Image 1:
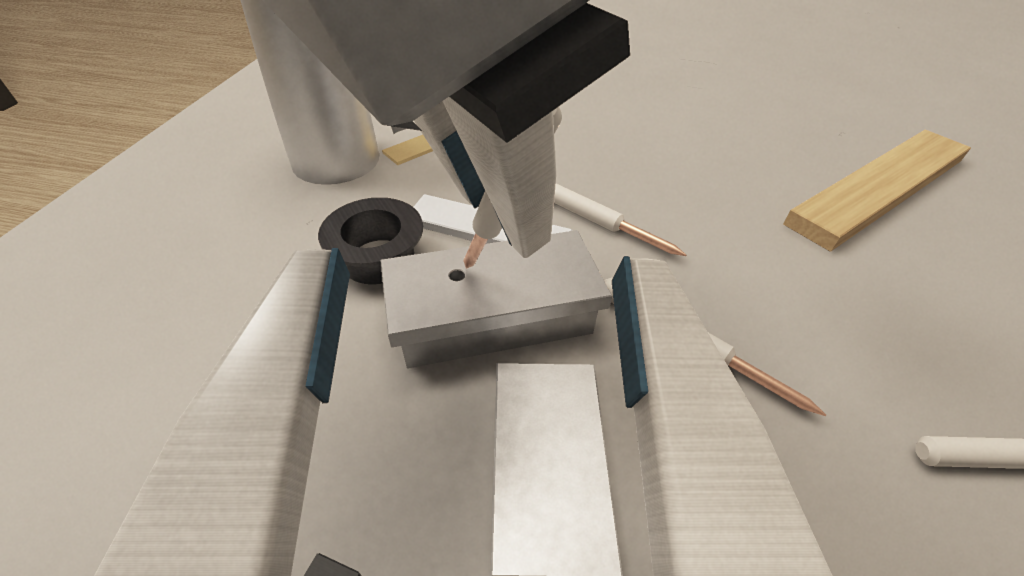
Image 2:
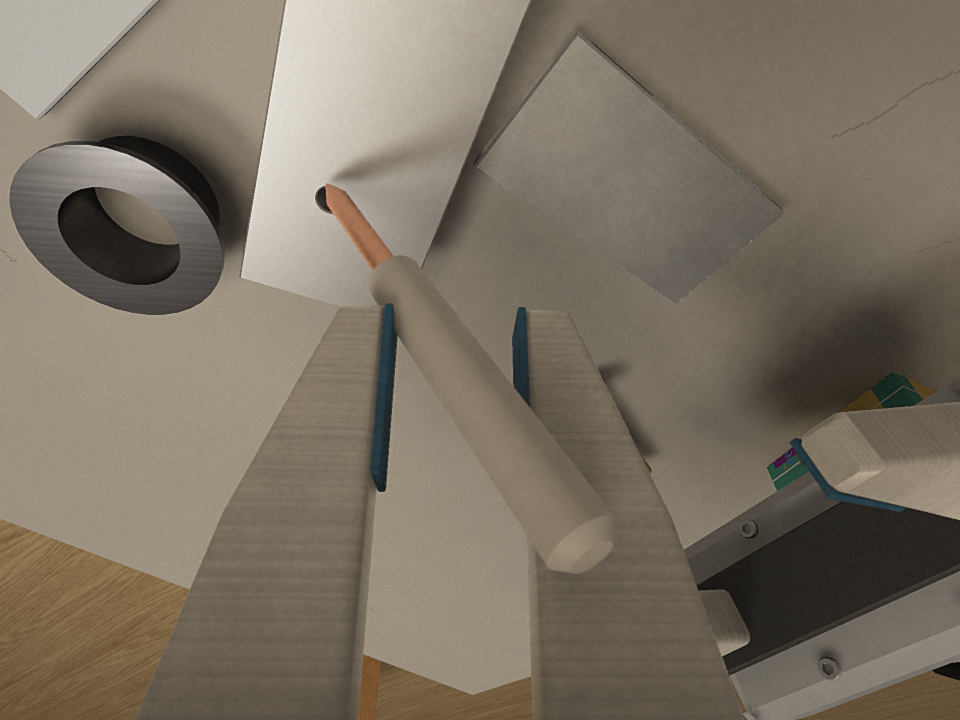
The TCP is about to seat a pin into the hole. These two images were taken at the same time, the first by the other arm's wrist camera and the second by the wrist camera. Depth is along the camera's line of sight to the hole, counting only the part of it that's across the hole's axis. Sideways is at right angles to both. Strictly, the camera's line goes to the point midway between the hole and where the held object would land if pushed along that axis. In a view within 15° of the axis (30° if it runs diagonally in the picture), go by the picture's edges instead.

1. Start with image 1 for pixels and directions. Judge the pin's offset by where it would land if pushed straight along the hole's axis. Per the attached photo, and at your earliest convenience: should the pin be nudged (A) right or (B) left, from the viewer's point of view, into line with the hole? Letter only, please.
B
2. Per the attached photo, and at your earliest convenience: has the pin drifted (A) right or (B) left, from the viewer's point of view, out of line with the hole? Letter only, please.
A
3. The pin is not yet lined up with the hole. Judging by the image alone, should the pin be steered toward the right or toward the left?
Toward the left
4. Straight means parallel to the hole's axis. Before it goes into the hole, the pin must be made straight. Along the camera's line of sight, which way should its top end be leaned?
Away from the camera
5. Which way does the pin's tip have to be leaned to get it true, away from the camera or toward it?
Toward
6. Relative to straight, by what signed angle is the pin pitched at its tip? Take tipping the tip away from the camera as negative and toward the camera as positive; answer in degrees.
-25°
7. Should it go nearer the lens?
Yes
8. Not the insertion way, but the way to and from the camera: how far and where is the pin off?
2.1 mm too far from the camera
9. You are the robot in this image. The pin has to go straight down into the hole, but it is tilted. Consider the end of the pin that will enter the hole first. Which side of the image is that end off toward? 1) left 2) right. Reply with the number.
1
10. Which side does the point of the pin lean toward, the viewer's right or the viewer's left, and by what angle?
The viewer's left, 11°
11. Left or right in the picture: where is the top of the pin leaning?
Right
